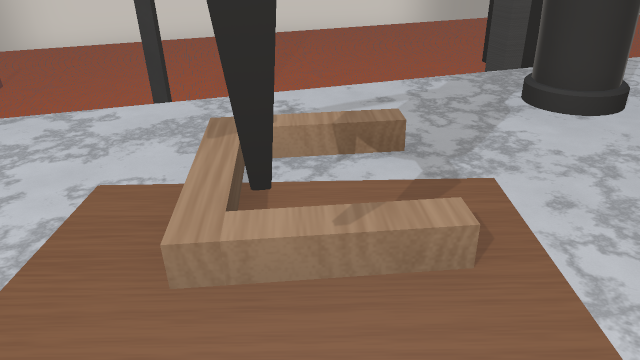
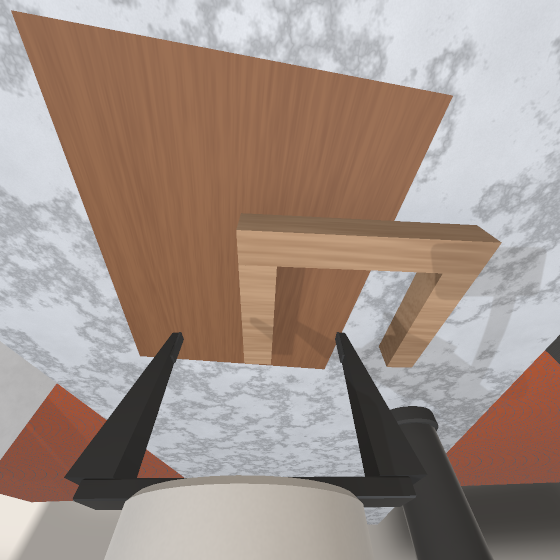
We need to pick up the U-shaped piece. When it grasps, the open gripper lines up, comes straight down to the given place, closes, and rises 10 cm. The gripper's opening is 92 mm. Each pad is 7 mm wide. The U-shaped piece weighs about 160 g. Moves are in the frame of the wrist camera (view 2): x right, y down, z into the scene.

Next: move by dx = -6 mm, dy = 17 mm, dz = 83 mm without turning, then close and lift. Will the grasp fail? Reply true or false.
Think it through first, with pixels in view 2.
Open fingertips: (211, 333) and (308, 333)
Their height above the table: 13 mm
Way in: clear.
The fingers overlap it by 12 mm from their tips.
Width at the pads: 26 mm
Once gripped, the pads press on it head-on.
Weight: about 160 g
Center of mass: (347, 290), 92 mm horizontally from the middle of where it's gripped
The pads can hold that.
Answer: false
